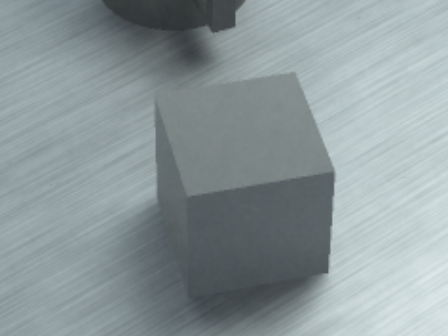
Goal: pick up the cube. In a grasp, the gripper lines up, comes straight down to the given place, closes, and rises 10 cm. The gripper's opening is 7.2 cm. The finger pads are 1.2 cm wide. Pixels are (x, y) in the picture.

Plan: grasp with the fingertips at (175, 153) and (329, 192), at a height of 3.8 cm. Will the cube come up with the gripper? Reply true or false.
false
